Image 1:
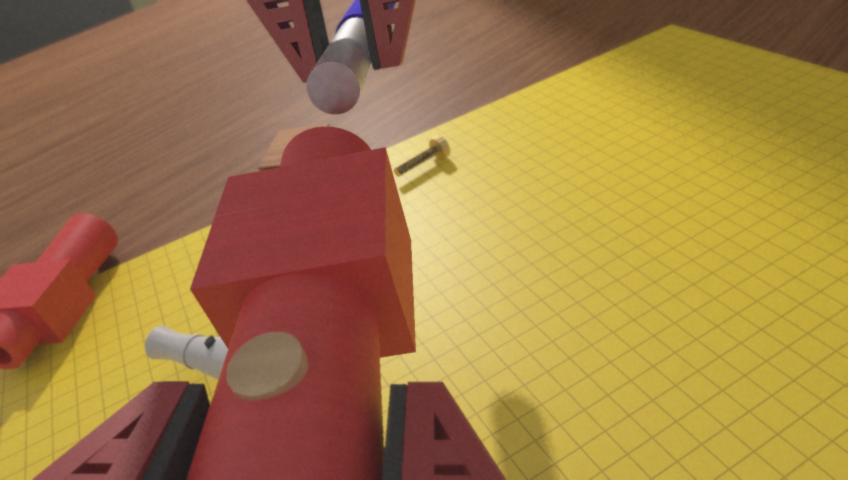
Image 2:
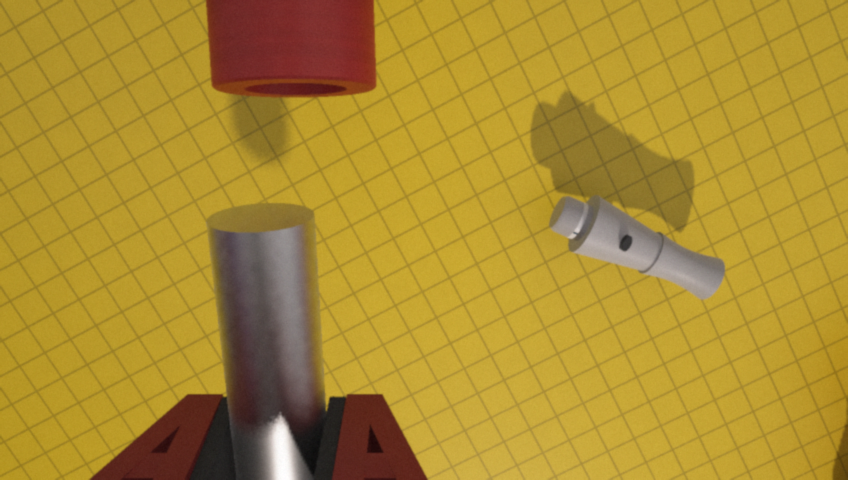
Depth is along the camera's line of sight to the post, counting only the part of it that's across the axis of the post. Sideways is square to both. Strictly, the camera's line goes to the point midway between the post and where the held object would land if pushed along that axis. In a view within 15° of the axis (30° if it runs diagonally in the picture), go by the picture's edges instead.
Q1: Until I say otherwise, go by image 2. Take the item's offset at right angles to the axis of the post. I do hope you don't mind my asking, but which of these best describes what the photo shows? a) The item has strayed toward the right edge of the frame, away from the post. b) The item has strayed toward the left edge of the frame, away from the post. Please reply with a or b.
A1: a
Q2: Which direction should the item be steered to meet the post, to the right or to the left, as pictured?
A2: It should be steered to the left.
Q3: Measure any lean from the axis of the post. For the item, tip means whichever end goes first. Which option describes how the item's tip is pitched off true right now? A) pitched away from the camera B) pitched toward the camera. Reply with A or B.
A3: B
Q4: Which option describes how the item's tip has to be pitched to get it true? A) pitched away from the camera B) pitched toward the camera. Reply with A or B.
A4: A
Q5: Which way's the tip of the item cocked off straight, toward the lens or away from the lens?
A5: Toward
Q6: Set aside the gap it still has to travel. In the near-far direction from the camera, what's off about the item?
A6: It's too far from the camera.
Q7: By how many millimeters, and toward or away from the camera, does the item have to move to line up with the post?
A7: 11.6 mm toward the camera.
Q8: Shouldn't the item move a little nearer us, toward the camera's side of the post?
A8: Yes
